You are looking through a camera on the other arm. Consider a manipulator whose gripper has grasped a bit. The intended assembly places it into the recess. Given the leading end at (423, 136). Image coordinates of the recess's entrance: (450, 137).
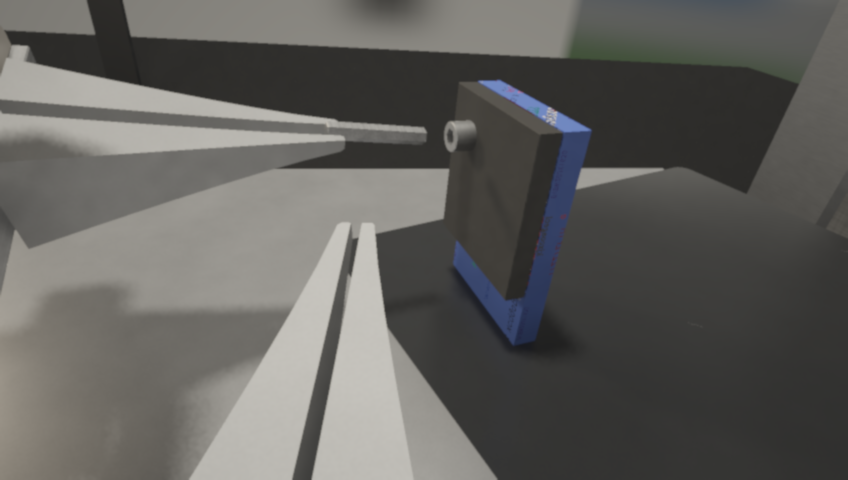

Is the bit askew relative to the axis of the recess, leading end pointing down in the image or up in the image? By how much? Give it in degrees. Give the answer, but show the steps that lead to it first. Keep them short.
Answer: Leading end at (423, 136)
30 mm back along its center line: (359, 132)
If it were straight, that would be at (358, 140)
The difference has a component of 7.5 px up in the image
At about 2.4 px/mm, that's 7.5 / 2.4 = 3.1 mm
Its back end leans asin(3.1 / 30) = 6° that way, so its leading end points down in the image
Final answer: down, 6°
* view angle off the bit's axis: 65°
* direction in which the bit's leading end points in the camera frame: [0.90, -0.04, 0.43]
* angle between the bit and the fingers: 7°
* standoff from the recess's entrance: 13.1 mm
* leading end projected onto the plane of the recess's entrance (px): (450, 134)
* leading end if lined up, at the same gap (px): (423, 138)
